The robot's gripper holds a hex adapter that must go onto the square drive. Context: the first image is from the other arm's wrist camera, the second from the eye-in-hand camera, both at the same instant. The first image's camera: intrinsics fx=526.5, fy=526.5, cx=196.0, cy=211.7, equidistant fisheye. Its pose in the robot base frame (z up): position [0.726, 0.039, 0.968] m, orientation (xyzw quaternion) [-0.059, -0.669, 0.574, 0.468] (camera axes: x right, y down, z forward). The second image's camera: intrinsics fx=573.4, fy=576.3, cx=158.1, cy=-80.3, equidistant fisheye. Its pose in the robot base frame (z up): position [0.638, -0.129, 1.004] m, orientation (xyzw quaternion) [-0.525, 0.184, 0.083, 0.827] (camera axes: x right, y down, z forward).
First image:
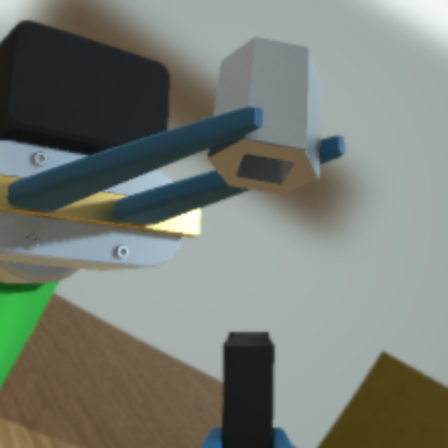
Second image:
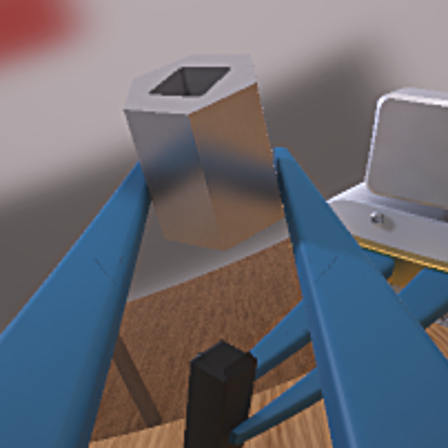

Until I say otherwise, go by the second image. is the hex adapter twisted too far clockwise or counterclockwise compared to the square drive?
counterclockwise
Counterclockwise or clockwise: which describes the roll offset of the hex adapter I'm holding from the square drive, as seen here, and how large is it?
Counterclockwise, 11°.
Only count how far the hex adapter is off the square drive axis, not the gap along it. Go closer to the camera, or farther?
Closer.
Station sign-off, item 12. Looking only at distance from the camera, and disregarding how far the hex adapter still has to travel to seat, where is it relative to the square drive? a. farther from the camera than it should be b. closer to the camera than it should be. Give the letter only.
a
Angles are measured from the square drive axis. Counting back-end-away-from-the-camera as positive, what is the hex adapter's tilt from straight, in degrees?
-9 degrees
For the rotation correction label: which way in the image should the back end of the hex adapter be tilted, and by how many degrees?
Right, 14°
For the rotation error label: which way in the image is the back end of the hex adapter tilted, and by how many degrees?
Left, 14°
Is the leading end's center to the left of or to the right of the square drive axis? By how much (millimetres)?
left, 2.5 mm
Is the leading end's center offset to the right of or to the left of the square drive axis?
left
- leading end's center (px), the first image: (264, 169)
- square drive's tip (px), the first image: (248, 333)
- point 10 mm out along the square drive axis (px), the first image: (249, 281)
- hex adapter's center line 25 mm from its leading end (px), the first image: (271, 71)
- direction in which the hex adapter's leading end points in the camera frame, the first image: [-0.13, 0.91, -0.39]
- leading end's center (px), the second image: (223, 210)
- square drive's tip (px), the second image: (224, 353)
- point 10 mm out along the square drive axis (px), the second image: (229, 315)
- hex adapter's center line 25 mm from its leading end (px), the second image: (190, 81)
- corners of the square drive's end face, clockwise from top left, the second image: (195, 354), (222, 336), (254, 352), (227, 372)
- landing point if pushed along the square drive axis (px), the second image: (212, 346)
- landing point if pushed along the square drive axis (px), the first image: (265, 333)
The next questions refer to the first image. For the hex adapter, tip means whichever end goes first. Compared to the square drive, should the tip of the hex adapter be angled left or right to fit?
Right.
